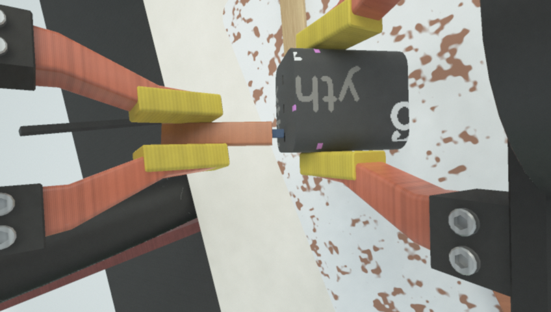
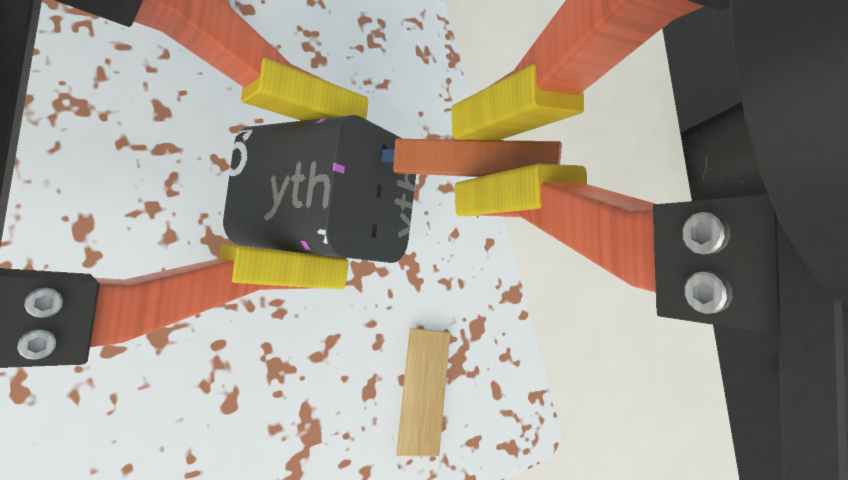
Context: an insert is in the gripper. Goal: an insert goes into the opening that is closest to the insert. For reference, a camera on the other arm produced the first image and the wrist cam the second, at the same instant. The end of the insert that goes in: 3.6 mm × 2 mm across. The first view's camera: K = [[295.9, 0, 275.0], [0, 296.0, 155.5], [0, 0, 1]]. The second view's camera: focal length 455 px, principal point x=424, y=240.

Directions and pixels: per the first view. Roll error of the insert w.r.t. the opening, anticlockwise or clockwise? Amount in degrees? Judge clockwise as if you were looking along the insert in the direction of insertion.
Unclear from this view: somewhere between 6.0 deg clockwise and 23.0 deg anticlockwise. A closer look or another angle would help.

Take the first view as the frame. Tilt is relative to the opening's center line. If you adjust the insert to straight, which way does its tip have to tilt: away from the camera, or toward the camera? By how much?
Away from the camera, 10.4 degrees

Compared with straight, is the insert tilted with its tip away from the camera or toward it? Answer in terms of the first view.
It's tilted with its tip toward the camera.

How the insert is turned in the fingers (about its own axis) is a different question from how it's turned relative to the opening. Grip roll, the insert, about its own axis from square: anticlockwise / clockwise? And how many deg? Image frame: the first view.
Unclear from this view: somewhere between 25.0 deg clockwise and 5.0 deg anticlockwise. I'd look again from closer, or from another side.

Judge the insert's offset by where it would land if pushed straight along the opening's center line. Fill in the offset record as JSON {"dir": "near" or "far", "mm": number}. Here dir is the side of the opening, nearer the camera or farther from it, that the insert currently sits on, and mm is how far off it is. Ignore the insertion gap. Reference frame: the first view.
{"dir": "near", "mm": 0.7}

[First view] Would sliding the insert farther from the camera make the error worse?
No
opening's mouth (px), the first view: x=284, y=137
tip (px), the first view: x=283, y=133
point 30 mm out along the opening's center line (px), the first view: x=212, y=138
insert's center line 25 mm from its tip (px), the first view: x=224, y=134
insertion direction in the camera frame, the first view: [0.98, -0.03, 0.17]
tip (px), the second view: x=383, y=155
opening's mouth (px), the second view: x=384, y=151
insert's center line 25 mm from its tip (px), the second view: x=463, y=158
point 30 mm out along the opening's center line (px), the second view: x=474, y=146
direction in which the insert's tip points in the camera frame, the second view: [-0.92, -0.10, 0.38]
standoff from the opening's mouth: 0.4 mm
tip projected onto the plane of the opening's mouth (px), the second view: x=382, y=155
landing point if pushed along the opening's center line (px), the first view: x=284, y=133
